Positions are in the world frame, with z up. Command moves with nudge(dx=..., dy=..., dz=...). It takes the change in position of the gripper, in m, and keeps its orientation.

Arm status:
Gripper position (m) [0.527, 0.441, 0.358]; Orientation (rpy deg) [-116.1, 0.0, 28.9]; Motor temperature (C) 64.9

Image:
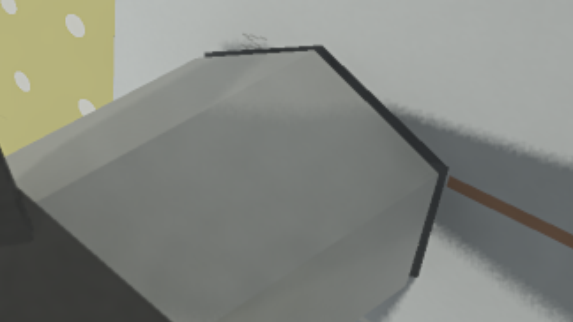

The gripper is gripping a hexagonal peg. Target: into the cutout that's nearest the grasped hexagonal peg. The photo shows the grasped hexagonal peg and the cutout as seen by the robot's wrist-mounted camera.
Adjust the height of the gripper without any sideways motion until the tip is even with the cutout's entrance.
nudge(dx=0.000, dy=0.000, dz=-0.002)
